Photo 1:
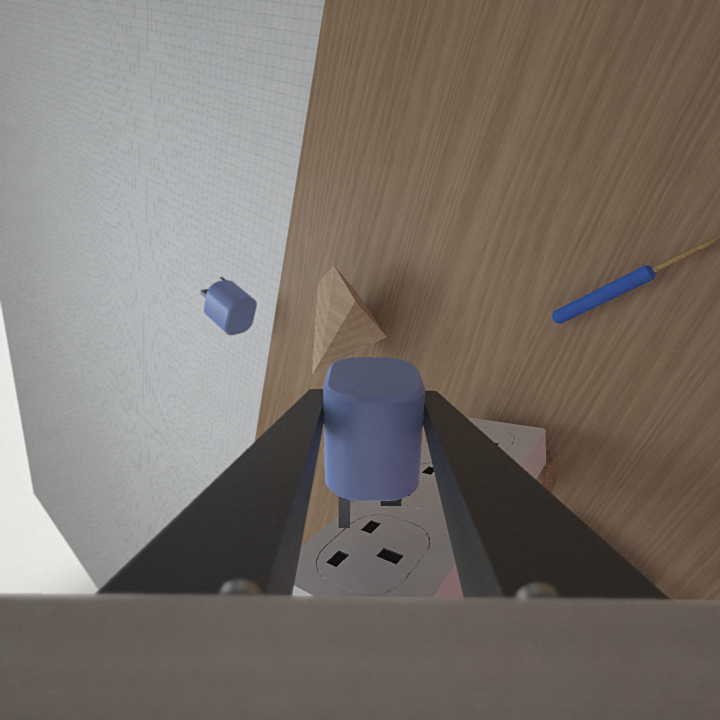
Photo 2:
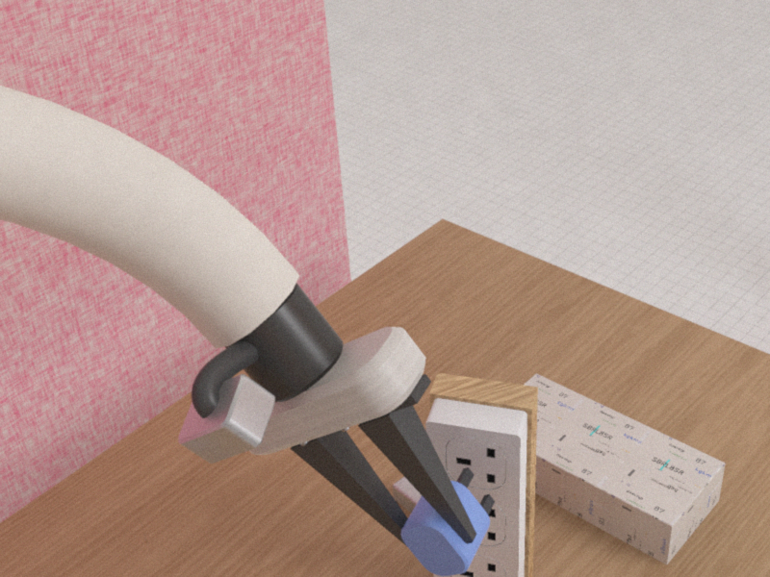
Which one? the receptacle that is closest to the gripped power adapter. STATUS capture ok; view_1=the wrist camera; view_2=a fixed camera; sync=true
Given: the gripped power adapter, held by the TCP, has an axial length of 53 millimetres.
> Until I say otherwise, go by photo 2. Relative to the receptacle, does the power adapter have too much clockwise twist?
No.

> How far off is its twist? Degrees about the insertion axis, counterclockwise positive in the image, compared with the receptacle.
+36.3

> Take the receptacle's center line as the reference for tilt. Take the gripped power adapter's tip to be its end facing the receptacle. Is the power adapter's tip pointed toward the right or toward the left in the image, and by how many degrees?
Toward the right, 8.4°

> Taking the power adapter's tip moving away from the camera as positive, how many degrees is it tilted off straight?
-2.1°

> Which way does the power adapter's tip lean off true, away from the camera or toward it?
Toward

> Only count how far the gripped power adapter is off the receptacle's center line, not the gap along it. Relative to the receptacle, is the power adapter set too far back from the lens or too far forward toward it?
Too far back from the lens, 1.0 mm.

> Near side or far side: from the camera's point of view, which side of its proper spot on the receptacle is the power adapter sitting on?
Far side
